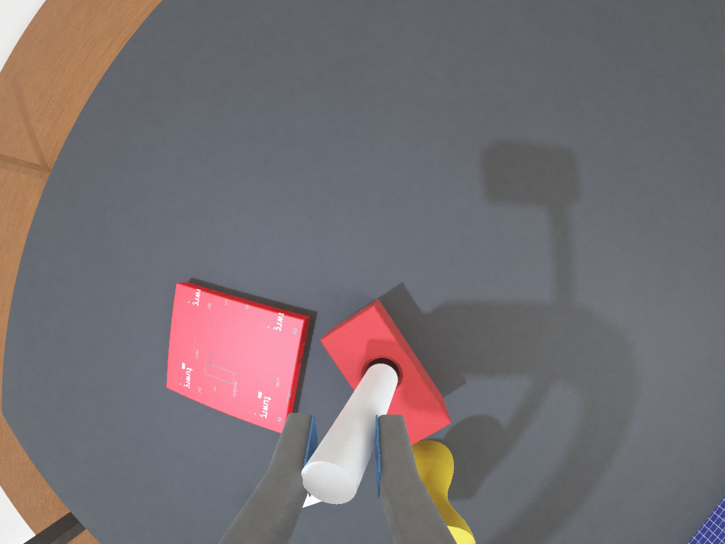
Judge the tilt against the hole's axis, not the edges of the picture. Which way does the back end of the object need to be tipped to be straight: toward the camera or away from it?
The back end needs to be tipped toward the camera.

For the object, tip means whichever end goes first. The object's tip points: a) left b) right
b

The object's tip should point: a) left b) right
a

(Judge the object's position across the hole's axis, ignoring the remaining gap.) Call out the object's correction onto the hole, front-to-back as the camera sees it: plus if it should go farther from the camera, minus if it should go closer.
-1 mm

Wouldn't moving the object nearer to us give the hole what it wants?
Yes
